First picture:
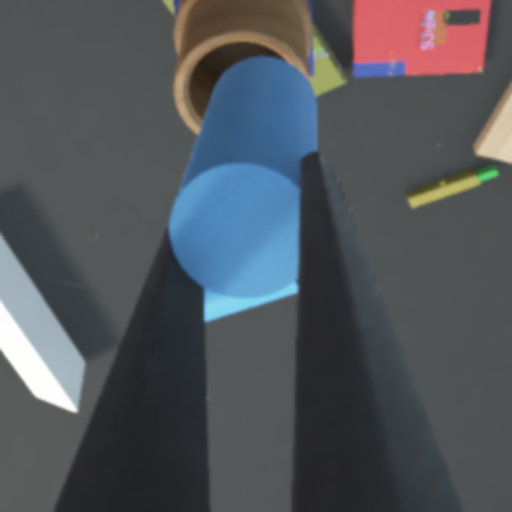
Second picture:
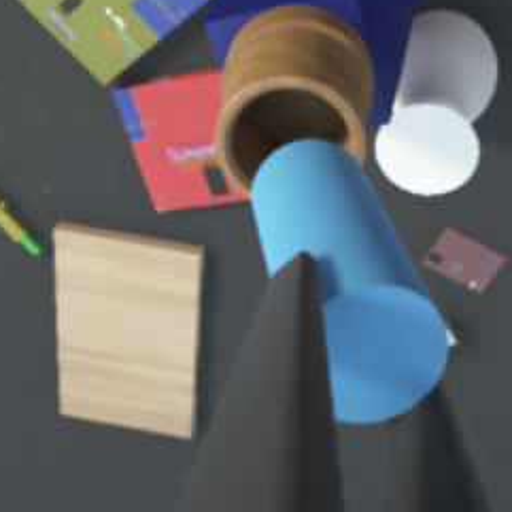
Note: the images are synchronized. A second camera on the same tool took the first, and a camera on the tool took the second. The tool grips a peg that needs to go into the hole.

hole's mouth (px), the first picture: (242, 92)
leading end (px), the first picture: (263, 107)
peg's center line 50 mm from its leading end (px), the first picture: (247, 204)
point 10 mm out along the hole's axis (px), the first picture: (242, 114)
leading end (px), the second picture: (309, 193)
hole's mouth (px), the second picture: (290, 146)
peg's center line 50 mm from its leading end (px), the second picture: (357, 319)
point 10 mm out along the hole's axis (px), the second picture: (287, 169)
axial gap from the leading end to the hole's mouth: 12.9 mm
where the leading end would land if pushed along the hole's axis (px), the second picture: (312, 163)
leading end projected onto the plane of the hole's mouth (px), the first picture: (263, 78)
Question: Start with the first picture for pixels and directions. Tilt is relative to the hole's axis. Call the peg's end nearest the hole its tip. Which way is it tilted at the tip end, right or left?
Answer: right
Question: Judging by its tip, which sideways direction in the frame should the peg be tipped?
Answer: Left
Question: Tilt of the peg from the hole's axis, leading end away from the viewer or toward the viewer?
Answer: away
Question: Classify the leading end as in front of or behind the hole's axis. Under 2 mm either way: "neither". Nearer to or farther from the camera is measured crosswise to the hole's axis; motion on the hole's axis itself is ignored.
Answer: in front
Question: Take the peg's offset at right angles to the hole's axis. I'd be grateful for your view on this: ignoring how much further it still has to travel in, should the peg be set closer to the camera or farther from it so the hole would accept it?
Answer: farther
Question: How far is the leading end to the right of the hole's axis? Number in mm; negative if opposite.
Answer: 4.8
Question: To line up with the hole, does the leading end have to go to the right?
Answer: no
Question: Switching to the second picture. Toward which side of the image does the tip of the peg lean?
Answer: Left
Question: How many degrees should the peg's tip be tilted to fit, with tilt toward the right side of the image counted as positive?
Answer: 10°
